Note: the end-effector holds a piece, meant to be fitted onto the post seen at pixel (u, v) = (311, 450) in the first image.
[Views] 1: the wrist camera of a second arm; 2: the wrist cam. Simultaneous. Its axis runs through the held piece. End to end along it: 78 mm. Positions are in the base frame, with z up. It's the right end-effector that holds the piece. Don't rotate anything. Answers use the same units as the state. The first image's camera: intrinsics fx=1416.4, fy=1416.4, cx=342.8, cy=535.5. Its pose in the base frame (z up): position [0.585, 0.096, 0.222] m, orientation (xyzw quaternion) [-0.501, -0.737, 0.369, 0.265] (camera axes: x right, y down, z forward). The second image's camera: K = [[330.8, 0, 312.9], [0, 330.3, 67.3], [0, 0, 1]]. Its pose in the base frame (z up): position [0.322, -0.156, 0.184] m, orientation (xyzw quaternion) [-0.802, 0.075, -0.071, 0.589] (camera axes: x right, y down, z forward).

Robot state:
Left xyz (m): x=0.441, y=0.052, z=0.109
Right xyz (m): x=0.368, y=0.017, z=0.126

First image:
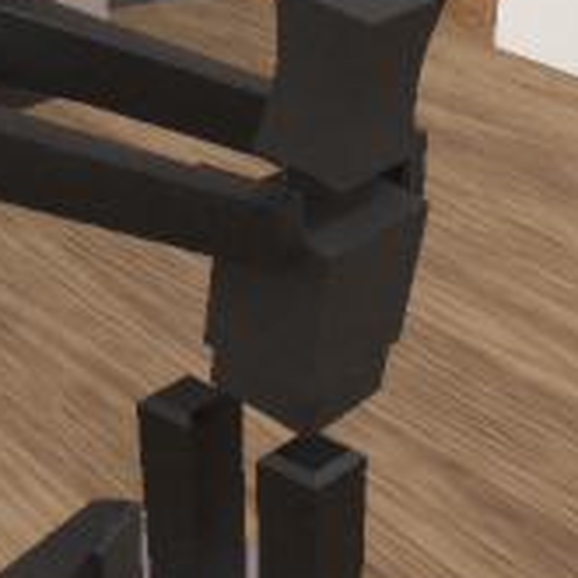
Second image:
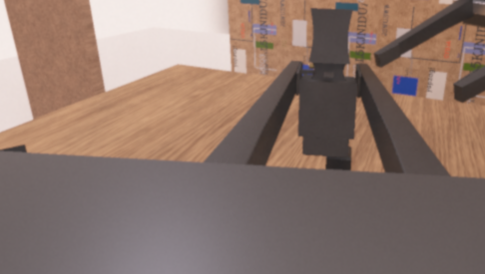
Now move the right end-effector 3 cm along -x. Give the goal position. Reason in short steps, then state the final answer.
Now at x=0.368, y=0.017, z=0.126
Move by x=-0.030, y=0.000, z=0.000
x: 0.368 - 0.030 = 0.338
y: 0.017 + 0.000 = 0.017
z: 0.126 + 0.000 = 0.126
Answer: x=0.338, y=0.017, z=0.126
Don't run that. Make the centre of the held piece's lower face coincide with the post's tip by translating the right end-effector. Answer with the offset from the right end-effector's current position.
x=0.011, y=0.008, z=-0.007
